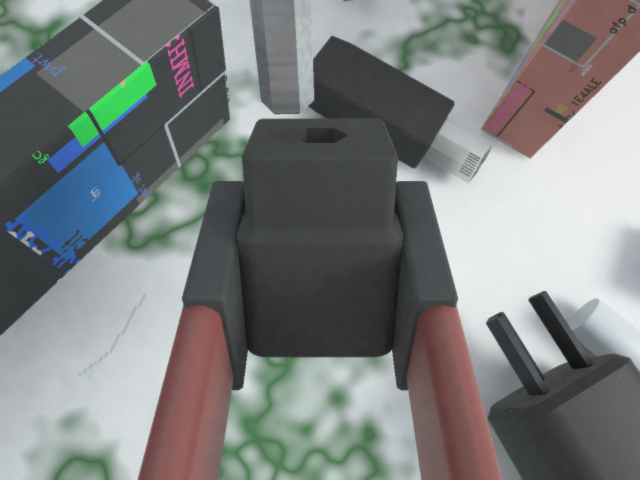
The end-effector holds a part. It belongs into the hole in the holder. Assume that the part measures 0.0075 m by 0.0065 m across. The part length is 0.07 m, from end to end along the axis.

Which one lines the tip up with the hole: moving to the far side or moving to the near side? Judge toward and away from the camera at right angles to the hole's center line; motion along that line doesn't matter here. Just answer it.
near side
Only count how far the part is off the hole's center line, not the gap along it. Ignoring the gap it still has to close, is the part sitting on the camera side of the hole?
No
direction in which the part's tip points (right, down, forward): [0.02, 0.71, 0.70]
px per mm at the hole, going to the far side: 2.0
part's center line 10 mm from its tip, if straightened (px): [285, 27]
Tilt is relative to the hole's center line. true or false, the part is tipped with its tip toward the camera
false
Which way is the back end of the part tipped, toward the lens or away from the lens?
Toward the lens
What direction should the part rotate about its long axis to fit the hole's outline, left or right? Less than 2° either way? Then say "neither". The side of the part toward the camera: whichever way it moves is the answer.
neither
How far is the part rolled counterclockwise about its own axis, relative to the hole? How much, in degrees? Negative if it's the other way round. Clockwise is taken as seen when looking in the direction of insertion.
0
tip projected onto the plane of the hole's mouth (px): [288, 133]
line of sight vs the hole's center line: 73°
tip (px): [287, 103]
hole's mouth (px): [320, 135]
